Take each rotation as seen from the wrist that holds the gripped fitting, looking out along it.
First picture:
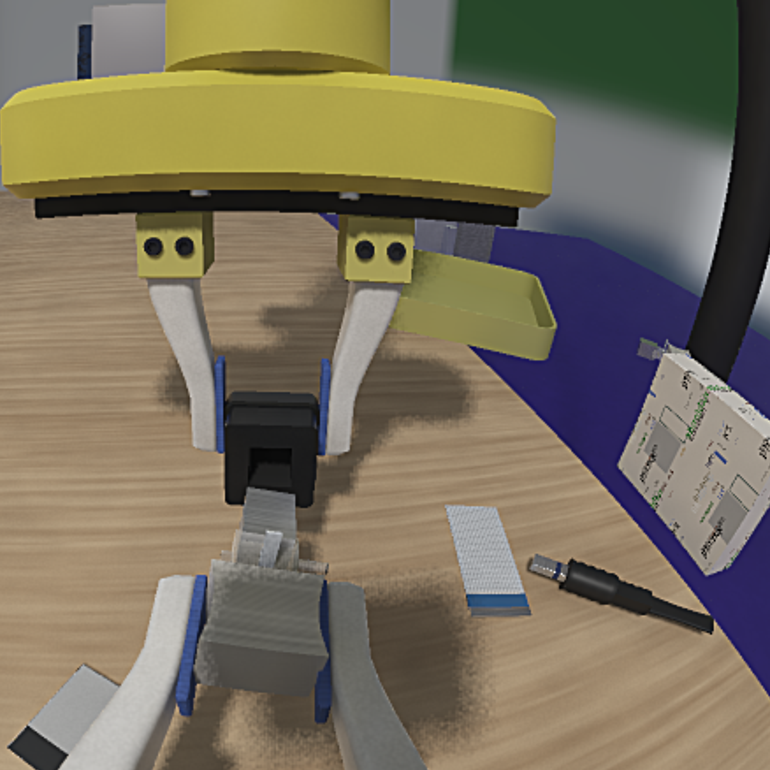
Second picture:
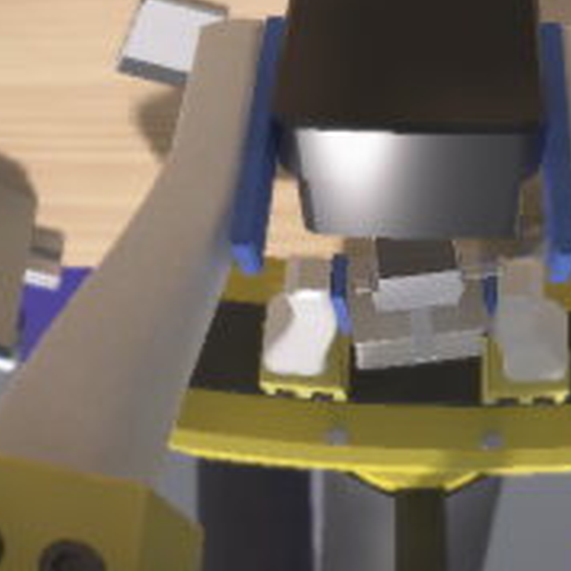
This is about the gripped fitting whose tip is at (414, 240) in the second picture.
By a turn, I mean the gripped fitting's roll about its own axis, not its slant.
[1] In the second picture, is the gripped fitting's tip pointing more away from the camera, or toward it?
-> Toward
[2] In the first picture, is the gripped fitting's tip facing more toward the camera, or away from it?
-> Away
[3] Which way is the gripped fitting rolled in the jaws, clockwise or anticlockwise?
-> Clockwise
